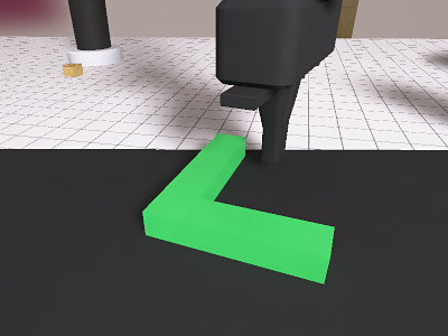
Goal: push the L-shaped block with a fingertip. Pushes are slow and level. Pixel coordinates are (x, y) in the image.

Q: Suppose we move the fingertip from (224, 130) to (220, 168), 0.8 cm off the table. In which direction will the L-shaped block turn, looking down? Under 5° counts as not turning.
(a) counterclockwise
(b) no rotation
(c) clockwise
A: b
